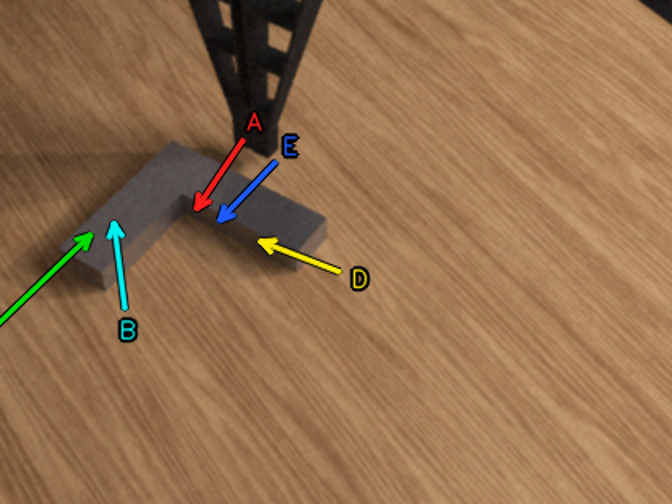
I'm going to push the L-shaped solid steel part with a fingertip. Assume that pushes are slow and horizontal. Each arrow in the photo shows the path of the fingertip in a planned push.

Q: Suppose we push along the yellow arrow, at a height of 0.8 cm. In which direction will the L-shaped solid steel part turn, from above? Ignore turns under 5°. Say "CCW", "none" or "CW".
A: none
